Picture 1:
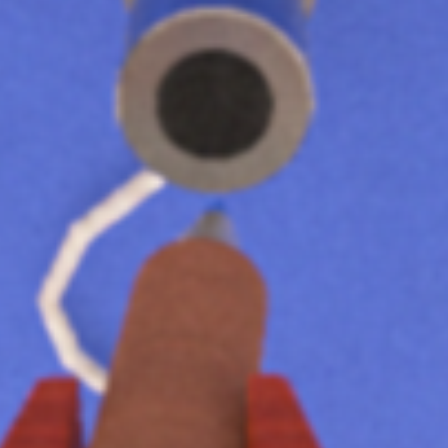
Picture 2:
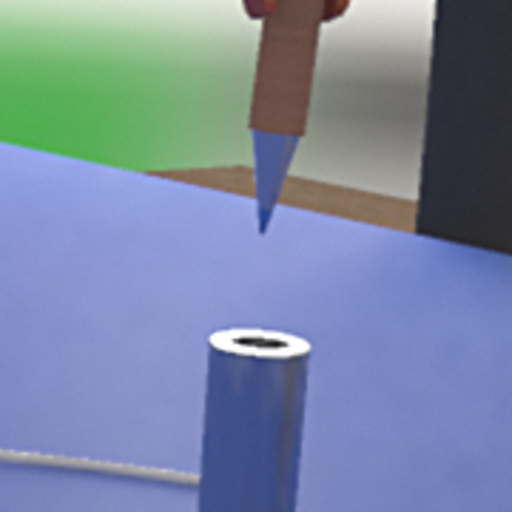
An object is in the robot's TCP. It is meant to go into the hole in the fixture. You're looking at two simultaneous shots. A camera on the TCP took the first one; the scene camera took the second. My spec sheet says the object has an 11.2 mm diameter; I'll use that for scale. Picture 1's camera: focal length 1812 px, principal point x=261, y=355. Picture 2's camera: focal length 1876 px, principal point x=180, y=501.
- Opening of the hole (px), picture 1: x=214, y=105
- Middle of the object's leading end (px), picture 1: x=218, y=205
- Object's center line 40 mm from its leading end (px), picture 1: x=176, y=420
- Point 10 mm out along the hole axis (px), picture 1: x=213, y=140
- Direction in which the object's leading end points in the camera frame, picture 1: [0.05, -0.46, 0.89]
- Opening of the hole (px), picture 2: x=259, y=342
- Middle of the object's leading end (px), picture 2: x=262, y=233
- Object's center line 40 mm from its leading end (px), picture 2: x=291, y=24
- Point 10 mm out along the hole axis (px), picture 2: x=263, y=292
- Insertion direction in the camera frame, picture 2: [-0.06, 0.95, 0.31]
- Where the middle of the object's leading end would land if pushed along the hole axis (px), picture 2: x=253, y=340
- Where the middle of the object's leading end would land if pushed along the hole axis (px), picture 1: x=220, y=123
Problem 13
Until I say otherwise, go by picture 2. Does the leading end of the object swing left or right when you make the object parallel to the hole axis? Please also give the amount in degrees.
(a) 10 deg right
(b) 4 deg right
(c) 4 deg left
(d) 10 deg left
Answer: b
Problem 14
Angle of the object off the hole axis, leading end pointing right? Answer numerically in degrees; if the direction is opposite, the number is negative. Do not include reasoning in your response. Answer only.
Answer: -4
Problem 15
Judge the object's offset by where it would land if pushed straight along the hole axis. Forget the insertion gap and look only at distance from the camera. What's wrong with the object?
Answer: Too far from the camera.
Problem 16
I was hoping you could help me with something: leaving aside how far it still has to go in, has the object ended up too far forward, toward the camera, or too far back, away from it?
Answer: back
